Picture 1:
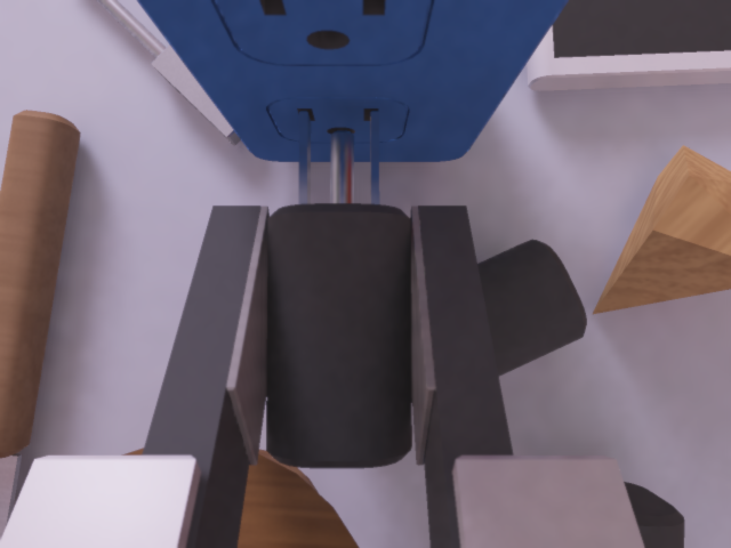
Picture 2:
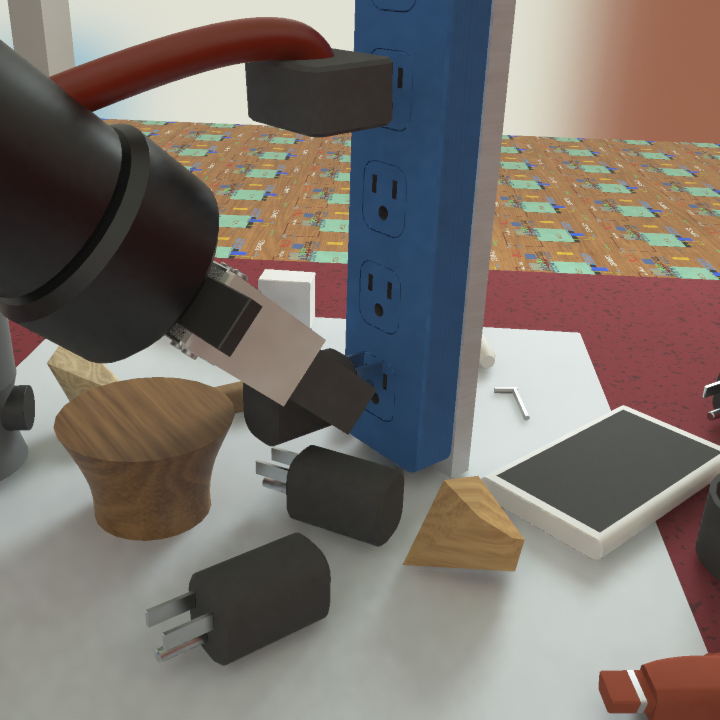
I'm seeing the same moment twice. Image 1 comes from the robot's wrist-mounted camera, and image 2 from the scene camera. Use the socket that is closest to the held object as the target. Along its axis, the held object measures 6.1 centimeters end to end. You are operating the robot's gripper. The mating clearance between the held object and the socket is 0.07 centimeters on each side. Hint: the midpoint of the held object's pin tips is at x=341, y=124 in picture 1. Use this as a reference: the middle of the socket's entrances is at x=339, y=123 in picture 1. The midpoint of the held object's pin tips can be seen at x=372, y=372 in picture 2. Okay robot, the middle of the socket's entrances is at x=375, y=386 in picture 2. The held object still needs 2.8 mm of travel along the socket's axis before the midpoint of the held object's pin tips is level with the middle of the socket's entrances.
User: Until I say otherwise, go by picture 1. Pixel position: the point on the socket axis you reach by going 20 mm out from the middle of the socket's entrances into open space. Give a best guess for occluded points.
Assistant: x=339, y=219
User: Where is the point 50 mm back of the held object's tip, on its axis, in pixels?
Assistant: x=340, y=387
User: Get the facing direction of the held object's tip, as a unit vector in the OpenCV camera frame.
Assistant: [0.00, -1.00, 0.06]
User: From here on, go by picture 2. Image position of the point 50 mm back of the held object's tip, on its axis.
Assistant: x=280, y=402
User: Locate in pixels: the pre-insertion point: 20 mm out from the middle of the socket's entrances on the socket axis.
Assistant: x=340, y=398
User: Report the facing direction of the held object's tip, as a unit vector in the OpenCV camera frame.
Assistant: [0.77, -0.25, 0.58]
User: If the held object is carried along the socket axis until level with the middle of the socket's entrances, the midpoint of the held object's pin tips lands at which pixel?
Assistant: x=376, y=371
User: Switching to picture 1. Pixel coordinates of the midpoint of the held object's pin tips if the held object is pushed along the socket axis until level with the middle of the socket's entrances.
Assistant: x=341, y=109
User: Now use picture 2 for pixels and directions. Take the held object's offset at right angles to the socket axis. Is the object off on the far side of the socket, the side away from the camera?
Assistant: No
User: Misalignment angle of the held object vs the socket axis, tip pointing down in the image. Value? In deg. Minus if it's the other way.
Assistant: 0.0
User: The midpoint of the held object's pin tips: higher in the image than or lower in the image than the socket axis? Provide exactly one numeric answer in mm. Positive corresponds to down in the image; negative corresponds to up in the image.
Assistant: -6.5
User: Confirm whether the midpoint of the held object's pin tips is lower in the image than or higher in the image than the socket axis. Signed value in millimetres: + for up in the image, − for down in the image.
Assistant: 6.5
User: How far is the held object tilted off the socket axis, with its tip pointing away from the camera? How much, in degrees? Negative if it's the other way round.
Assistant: 0.0
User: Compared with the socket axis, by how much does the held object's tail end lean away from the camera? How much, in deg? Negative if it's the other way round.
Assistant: 0.0
